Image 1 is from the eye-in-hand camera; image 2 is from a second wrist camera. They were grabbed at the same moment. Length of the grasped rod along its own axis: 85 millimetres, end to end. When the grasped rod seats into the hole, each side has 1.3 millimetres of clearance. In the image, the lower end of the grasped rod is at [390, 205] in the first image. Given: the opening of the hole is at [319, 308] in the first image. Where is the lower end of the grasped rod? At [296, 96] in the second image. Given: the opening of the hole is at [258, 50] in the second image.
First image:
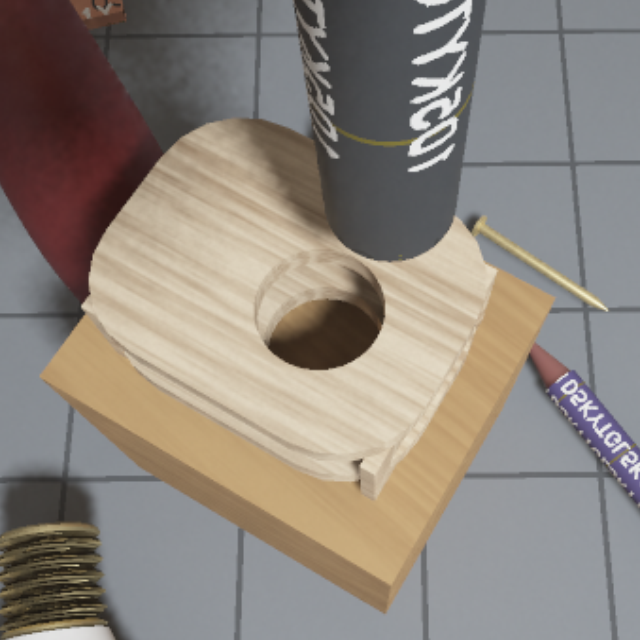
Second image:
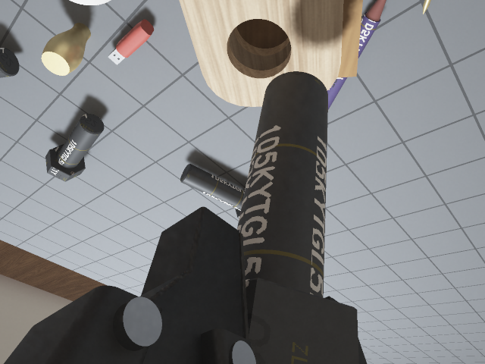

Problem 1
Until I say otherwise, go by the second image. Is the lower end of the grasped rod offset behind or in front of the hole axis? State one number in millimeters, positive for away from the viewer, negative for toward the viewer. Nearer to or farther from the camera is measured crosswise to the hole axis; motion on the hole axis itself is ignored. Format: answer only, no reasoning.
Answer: 2.9

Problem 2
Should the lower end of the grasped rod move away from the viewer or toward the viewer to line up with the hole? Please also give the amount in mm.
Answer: Toward, 2.9 mm

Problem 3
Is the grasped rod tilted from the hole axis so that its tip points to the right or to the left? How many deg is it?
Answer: Right, 2 degrees

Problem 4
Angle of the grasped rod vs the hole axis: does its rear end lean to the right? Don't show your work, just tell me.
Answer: No

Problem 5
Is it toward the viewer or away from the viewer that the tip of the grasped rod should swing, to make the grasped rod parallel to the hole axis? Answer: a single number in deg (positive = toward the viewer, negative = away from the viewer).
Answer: 0
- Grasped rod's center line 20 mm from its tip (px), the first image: [390, 127]
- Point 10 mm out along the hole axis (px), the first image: [315, 282]
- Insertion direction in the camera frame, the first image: [0.01, 0.29, 0.96]
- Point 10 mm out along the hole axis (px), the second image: [255, 67]
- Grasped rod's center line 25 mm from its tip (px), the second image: [289, 153]
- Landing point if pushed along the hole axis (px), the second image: [298, 62]
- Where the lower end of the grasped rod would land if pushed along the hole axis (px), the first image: [388, 263]

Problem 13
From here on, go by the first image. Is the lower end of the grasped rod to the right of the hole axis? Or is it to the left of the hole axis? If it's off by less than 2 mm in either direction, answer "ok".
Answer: Right

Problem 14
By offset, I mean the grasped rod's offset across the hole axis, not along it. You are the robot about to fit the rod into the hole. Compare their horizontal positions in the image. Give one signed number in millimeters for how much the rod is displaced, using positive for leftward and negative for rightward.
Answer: -12.3 mm
